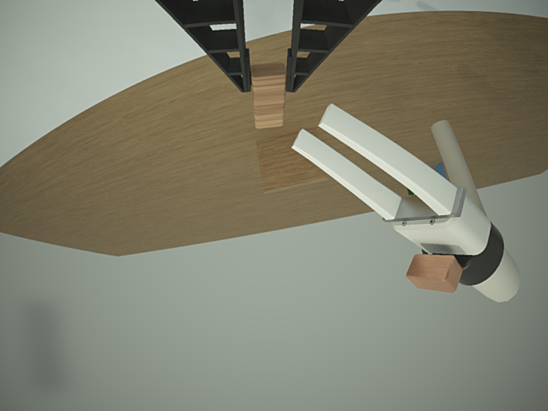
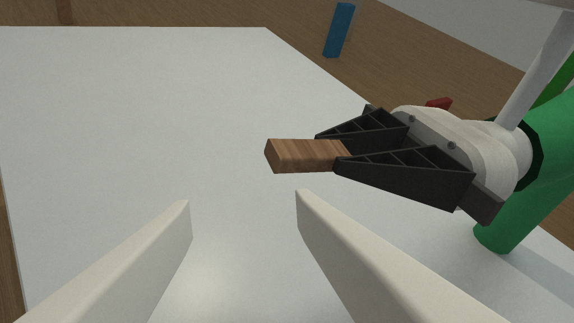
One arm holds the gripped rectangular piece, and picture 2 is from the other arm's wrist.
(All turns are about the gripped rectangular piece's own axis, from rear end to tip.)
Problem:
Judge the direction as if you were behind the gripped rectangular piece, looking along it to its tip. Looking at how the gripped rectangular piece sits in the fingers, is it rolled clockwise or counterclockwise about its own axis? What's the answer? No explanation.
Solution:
Counterclockwise
